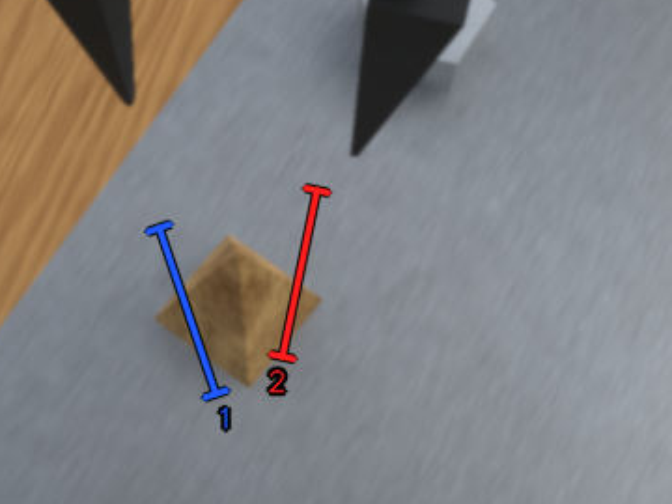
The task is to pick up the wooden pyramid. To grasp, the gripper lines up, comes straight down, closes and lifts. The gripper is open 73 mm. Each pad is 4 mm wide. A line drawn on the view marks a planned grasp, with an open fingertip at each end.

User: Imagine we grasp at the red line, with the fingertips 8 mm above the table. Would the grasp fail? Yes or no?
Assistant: Yes
